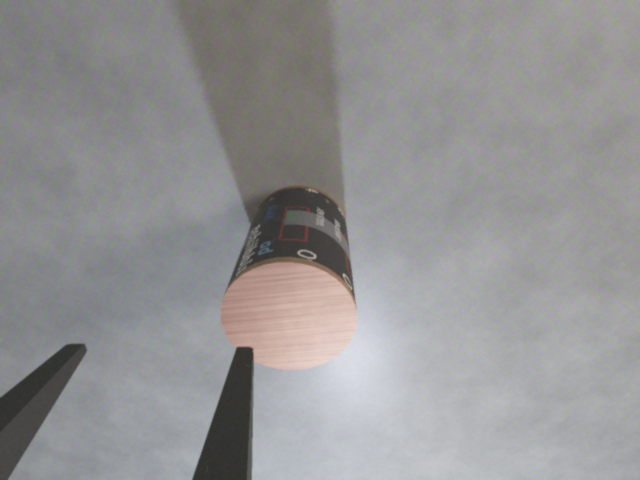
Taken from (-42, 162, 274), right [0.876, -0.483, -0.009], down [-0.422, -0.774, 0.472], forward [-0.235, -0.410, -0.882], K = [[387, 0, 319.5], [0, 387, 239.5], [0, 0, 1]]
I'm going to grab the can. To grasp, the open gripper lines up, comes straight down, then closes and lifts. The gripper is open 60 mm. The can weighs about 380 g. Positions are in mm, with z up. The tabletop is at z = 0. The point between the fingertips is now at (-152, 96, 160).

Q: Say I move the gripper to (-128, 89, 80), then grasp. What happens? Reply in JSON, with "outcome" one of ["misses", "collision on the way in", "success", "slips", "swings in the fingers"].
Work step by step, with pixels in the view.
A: Open fingertips: (201, 241) and (306, 243)
Their height above the table: 80 mm
Way in: a finger hits the can at (304, 268).
Answer: {"outcome": "collision on the way in"}

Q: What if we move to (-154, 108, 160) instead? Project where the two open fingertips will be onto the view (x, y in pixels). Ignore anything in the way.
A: (59, 329) and (214, 332)

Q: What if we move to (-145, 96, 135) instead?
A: (127, 301) and (261, 304)

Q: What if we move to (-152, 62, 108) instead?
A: (182, 320) and (291, 322)

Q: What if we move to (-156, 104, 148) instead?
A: (79, 319) and (223, 322)

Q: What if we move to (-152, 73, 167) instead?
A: (116, 398) and (265, 400)

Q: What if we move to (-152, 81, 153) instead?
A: (121, 359) and (261, 361)

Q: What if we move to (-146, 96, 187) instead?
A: (54, 399) and (235, 403)
